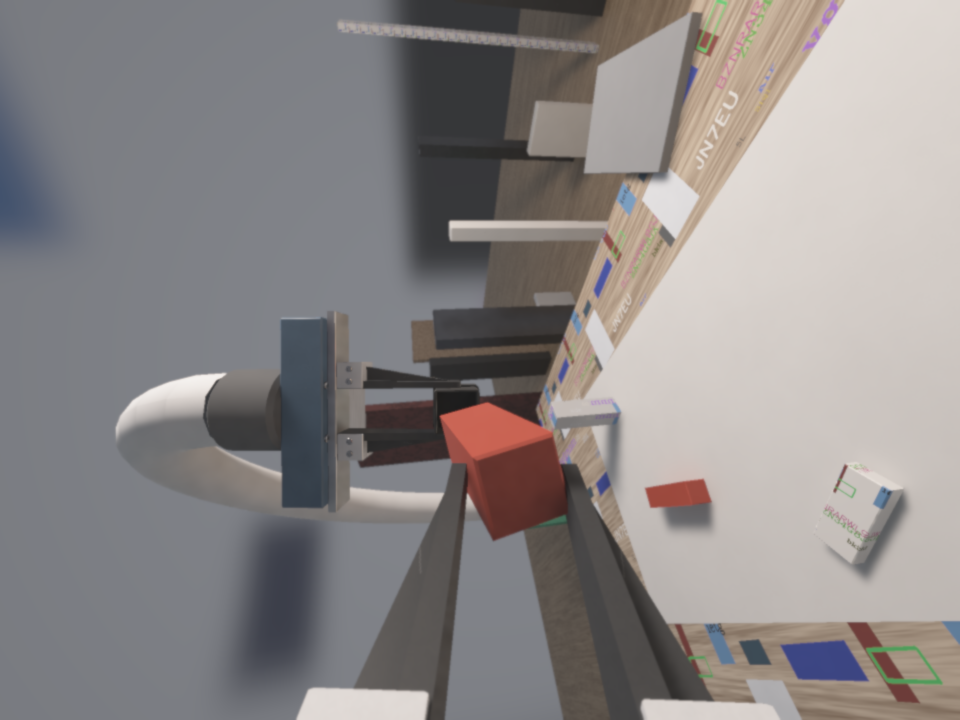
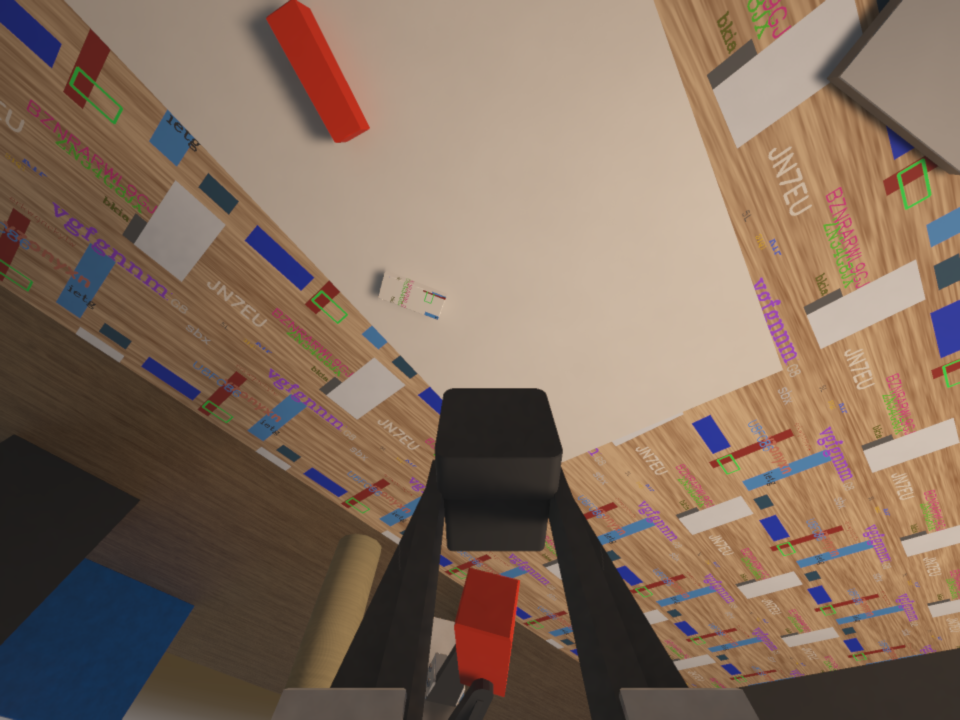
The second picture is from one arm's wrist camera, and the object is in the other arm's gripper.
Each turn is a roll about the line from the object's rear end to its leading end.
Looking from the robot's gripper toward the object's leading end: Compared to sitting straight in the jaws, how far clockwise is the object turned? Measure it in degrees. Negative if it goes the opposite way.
-14
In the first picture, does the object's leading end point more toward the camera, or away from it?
Away
